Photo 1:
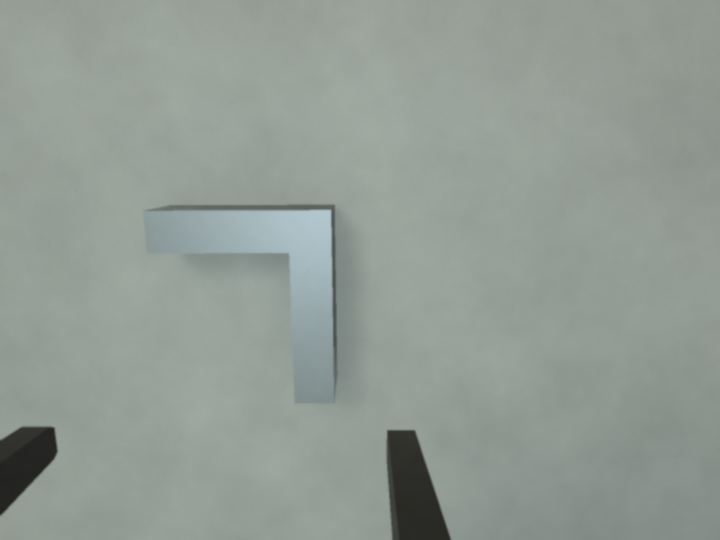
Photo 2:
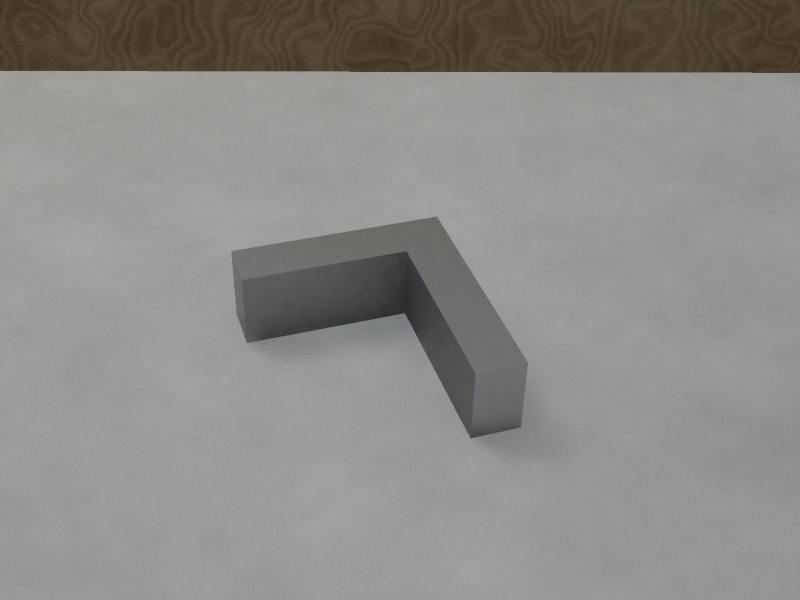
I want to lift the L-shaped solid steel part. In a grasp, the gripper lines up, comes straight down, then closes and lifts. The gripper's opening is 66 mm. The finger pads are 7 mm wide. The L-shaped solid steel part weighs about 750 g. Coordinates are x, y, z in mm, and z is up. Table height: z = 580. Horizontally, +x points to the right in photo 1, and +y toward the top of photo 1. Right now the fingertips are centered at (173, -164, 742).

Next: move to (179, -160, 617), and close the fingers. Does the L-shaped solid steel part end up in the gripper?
No

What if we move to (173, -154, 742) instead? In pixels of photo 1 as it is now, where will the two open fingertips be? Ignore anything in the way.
(49, 395) and (387, 398)

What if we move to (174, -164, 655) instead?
(203, 310) and (378, 312)
